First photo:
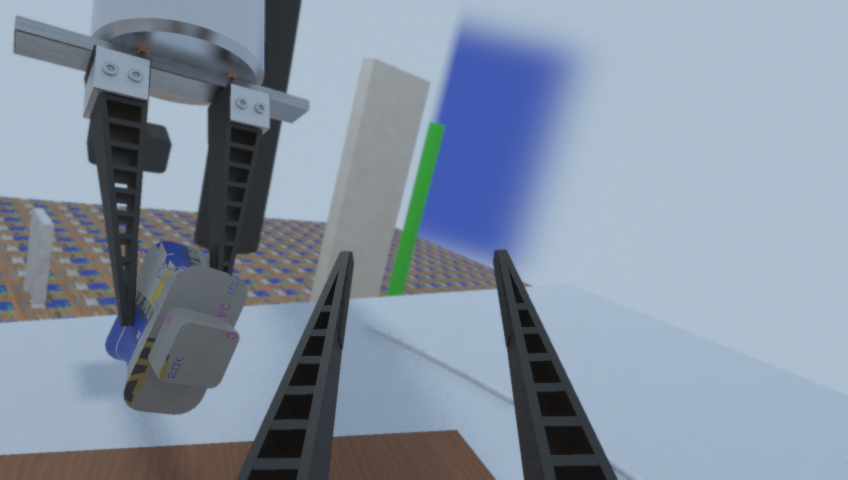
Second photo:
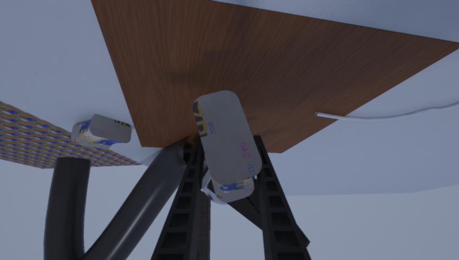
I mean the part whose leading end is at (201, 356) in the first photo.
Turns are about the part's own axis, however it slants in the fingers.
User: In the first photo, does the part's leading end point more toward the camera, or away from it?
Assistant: Toward
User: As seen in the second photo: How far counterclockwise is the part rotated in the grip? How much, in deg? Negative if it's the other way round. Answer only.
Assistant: 16
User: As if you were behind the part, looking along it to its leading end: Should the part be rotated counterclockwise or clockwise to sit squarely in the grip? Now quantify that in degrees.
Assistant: Clockwise, 16°
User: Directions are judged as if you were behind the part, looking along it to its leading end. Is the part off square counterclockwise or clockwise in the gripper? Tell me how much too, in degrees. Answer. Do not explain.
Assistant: Counterclockwise, 16°
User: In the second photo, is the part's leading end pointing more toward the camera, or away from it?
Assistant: Away
